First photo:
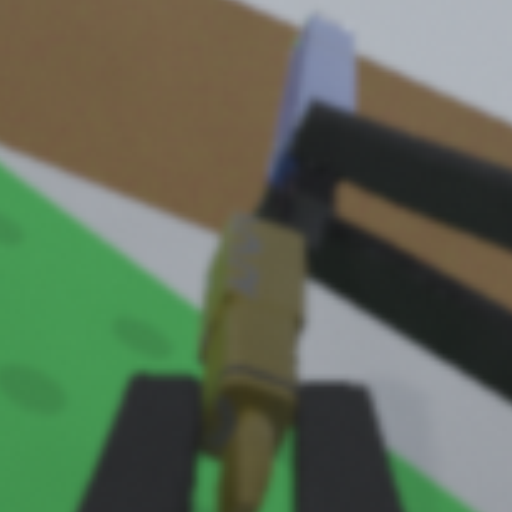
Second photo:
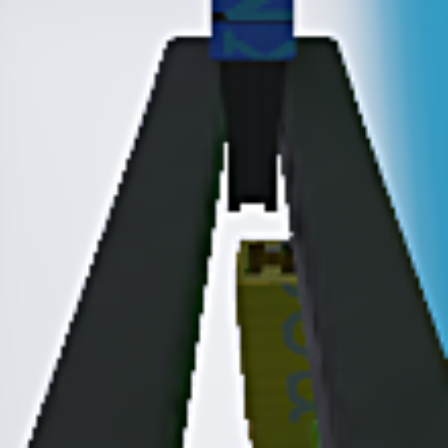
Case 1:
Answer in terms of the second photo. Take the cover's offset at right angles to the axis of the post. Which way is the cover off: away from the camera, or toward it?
away
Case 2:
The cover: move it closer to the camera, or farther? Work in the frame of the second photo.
Closer
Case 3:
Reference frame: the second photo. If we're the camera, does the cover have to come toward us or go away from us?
toward us
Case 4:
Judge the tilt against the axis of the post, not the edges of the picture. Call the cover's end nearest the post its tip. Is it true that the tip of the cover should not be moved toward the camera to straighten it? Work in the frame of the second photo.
No
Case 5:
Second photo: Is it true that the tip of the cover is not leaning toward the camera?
Yes
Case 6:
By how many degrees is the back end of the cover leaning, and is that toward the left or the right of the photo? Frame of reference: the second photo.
4°, toward the right.
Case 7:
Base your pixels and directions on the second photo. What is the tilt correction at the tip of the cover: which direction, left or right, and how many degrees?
Right, 4°
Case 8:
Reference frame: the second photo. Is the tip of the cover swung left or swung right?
It's swung left.
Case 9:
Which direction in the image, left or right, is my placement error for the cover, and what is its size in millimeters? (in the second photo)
Right, 3.1 mm
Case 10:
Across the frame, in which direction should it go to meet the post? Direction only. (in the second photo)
left
